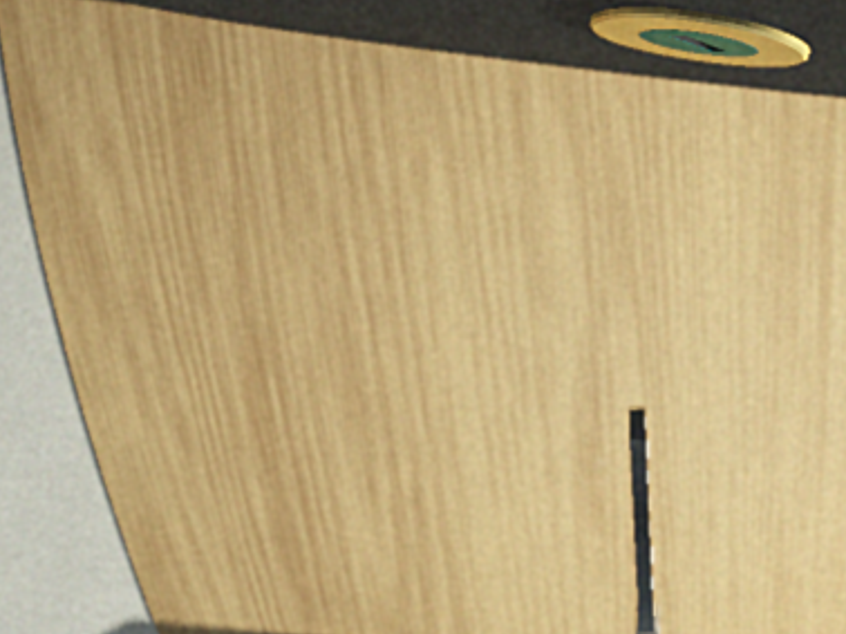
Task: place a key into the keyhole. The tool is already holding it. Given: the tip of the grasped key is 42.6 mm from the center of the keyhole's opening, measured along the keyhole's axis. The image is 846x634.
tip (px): (637, 407)
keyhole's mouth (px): (698, 43)
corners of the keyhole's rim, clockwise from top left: (668, 35), (684, 34), (727, 51), (711, 51)
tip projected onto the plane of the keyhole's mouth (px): (691, 40)
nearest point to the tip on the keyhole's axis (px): (644, 407)
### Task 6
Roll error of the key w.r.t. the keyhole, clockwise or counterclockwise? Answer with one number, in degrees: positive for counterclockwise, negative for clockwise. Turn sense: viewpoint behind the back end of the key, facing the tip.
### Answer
-40
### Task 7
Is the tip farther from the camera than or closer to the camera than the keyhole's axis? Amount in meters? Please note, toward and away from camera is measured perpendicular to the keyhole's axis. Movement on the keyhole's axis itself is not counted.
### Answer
0.0009 m closer
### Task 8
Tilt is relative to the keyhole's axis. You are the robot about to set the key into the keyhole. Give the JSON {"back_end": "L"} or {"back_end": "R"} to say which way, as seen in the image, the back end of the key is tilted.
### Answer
{"back_end": "R"}
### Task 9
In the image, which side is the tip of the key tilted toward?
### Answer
Left
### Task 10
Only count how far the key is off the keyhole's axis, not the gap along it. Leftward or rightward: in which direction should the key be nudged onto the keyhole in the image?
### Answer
Rightward
